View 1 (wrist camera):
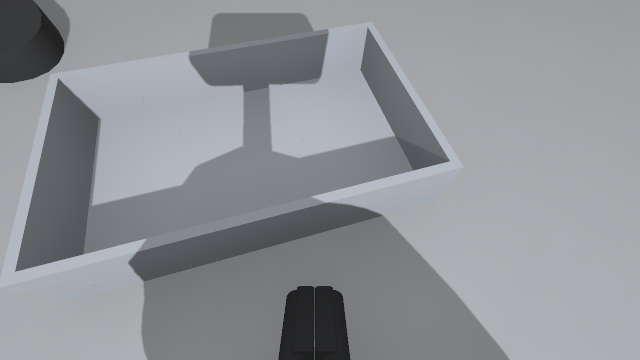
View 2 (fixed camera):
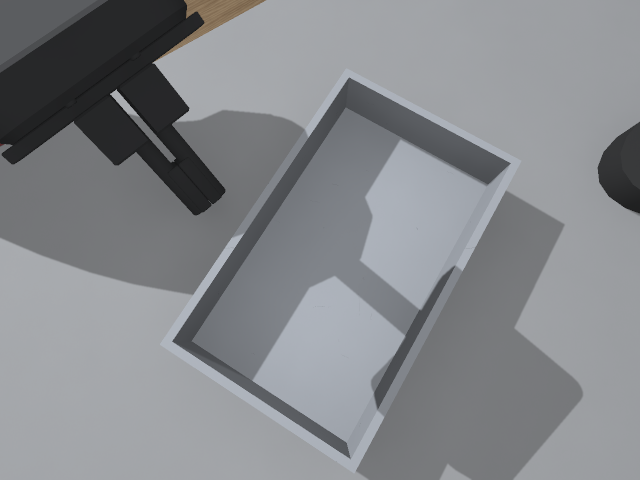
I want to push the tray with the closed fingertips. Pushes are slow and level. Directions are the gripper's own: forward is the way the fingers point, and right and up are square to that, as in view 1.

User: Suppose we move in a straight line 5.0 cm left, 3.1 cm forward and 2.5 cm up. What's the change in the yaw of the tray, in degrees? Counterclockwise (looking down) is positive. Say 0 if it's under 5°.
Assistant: -18

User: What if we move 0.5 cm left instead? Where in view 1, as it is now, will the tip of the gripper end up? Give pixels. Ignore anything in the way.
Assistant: [302, 304]
